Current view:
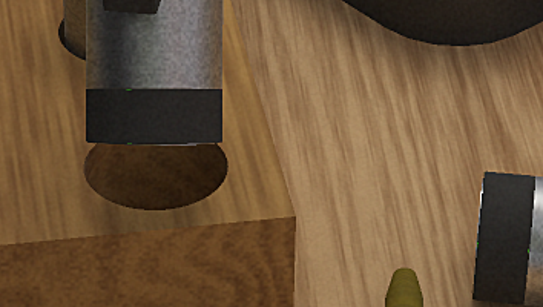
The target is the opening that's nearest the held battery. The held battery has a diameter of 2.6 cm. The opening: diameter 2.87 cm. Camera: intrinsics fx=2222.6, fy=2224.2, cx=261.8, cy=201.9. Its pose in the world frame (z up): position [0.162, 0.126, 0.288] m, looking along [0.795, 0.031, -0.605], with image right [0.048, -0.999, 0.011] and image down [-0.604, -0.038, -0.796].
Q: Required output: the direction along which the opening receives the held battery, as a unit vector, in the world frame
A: [0.00, 0.00, -1.00]
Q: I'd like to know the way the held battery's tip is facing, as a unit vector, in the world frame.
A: [-0.56, -0.03, -0.83]
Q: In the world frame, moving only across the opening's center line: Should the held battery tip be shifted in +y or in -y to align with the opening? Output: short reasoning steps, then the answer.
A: Move right ≈ 0.2 mm, along [0.10, -1.00, 0.00]
Move away from the camera ≈ 10.5 mm, along [1.00, 0.10, 0.00]
y: 0.2 × -1.0 + 10.5 × 0.1 = 0.8 mm
Answer: +y
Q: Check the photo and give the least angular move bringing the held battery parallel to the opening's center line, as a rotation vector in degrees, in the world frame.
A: [2, -34, 0]
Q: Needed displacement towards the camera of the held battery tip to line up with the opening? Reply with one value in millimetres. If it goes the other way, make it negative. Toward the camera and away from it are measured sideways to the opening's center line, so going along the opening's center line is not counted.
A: -10.5
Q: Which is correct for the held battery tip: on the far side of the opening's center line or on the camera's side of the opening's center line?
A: Camera's side
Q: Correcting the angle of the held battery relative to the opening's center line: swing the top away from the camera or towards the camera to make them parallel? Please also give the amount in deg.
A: Towards, 34°
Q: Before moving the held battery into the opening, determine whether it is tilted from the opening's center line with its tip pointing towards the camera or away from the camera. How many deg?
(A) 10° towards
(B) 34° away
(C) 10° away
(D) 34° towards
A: D
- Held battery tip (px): (154, 143)
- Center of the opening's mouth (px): (155, 166)
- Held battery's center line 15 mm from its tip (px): (154, 64)
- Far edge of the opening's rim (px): (154, 124)
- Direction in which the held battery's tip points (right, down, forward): [0.00, 1.00, 0.05]
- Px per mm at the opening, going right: 5.1
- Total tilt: 34°
